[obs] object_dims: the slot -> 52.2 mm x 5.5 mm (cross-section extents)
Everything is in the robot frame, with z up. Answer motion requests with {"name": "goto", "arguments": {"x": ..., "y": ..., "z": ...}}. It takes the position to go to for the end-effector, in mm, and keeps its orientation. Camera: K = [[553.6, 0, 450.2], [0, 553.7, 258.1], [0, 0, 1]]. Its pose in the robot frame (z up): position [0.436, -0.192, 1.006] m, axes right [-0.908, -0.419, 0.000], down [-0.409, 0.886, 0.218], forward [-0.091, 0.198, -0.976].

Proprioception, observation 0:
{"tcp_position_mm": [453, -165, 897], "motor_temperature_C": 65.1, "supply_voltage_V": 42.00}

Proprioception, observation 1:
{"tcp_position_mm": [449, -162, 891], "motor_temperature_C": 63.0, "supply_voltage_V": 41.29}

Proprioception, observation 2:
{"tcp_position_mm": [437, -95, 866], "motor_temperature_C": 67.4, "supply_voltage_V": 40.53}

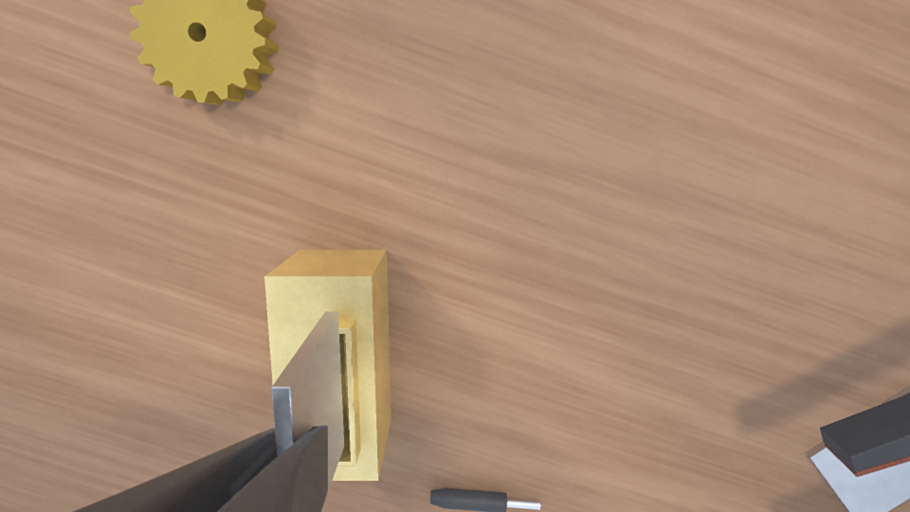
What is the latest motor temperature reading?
67.4 C
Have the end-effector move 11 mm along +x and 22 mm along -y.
{"name": "goto", "arguments": {"x": 448, "y": -117, "z": 866}}
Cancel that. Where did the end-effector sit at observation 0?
[453, -165, 897]
